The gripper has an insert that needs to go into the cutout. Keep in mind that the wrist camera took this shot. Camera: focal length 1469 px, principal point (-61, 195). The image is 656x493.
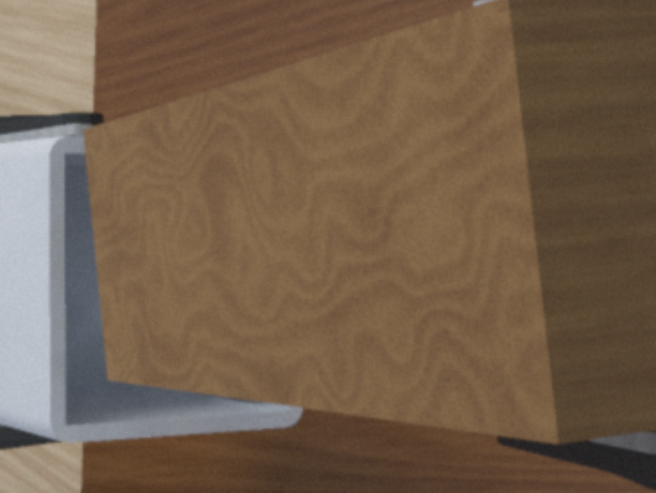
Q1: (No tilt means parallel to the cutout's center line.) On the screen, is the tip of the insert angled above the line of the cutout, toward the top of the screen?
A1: No

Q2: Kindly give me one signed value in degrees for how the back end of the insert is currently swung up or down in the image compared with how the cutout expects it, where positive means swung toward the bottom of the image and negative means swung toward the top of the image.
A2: -2°

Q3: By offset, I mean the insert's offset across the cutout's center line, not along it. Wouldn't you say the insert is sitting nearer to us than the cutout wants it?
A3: Yes

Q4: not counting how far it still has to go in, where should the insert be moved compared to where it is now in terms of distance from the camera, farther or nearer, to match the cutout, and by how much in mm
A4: farther, 1.7 mm

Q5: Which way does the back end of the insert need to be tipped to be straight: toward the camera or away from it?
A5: The back end needs to be tipped away from the camera.

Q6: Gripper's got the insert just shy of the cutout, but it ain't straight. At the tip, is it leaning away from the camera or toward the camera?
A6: Away

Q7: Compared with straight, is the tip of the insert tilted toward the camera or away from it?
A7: The tip is tilted 9° away from the camera.

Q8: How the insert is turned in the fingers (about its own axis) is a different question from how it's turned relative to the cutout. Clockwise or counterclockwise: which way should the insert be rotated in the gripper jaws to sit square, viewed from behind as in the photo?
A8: Clockwise

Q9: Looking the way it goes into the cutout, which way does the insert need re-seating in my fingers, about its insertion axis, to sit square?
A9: Clockwise

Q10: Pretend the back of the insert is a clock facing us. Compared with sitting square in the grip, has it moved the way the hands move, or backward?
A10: It has moved backward, 5°.

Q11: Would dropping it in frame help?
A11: Yes

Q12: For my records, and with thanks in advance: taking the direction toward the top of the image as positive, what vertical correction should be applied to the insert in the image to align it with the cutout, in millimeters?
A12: -6.3 mm

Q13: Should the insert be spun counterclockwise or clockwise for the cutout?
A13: Clockwise

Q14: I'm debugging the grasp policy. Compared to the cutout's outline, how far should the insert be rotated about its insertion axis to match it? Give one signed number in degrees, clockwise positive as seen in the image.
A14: 4°

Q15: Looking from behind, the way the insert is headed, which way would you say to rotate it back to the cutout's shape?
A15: Clockwise.
